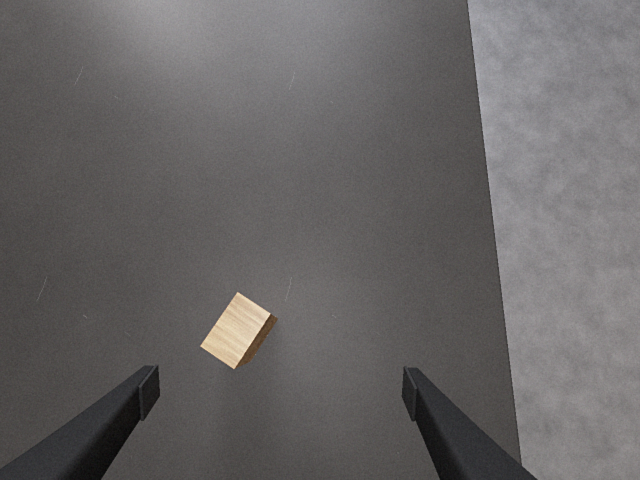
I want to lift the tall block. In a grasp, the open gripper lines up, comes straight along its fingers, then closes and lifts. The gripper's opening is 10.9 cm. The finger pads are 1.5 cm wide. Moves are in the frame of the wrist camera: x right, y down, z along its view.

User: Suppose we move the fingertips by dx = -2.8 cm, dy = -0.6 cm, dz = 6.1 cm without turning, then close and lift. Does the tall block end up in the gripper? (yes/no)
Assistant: yes

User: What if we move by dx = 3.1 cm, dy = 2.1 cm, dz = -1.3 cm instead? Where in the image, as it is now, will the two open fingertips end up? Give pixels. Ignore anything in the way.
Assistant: (222, 442) and (483, 442)

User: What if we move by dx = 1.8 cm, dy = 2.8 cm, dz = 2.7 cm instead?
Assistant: (216, 415) and (426, 416)

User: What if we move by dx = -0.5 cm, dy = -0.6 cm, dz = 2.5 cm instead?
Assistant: (169, 350) and (382, 352)

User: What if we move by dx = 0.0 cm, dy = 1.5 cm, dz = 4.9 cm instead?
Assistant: (194, 374) and (384, 375)

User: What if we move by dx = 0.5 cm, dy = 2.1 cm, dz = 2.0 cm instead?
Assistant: (186, 408) and (403, 409)

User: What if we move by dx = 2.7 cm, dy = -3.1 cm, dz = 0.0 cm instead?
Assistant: (221, 309) and (462, 312)

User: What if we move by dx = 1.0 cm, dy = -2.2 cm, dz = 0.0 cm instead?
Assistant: (181, 330) and (423, 332)
